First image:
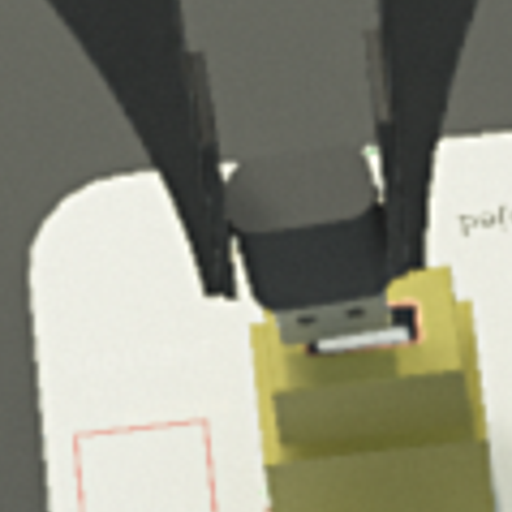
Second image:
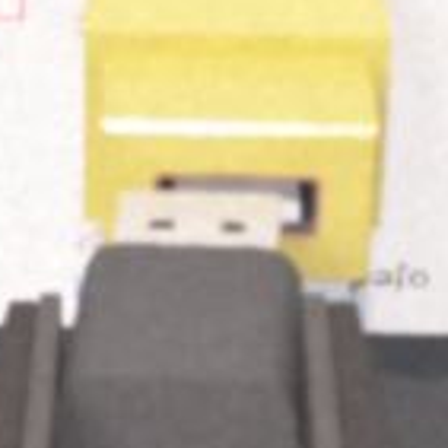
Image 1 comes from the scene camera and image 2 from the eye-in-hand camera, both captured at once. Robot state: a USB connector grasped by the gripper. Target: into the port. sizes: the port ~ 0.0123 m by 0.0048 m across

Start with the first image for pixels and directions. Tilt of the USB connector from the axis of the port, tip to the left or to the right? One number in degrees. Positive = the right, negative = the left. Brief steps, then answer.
Tip at (335,321)
30 mm back along its center line: (300,192)
If it were straight, that would be at (318,190)
The difference has a component of 18.1 px to the left
At about 9.67 px/mm, that's 18.1 / 9.67 = 1.9 mm
Its rear end leans asin(1.9 / 30) = 4° that way, so its tip points to the right
Answer: 4
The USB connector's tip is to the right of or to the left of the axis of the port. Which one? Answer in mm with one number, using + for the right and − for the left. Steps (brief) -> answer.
Tip at (335,321), port at (361,327)
Gap along the axis ≈ 2.2 mm
Pushed straight in, it lands at (336,330)
Its miss has a component of 25.7 px to the left
Scale that way ≈ 9.26 px/mm
Offset = 25.7 / 9.26 = 2.8 mm
Answer: -2.8
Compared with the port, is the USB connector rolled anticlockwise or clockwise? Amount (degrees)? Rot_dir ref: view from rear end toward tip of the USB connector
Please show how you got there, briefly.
Across its tip, its midline runs from (280,330) to (390,312)
Matched to the port, that would run from (279,329) to (390,313)
So it's rolled about 1° anticlockwise
Answer: 1 deg anticlockwise
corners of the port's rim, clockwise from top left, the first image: (303,314), (415,302), (420,341), (307,353)
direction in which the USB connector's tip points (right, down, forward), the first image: [0.07, 0.45, 0.89]
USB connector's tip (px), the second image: (201,217)
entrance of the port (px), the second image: (237,205)
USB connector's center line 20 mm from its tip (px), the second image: (185,351)
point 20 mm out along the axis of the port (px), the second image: (243,338)
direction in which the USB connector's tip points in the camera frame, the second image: [0.09, -0.43, 0.90]
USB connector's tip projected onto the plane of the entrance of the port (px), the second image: (201,204)
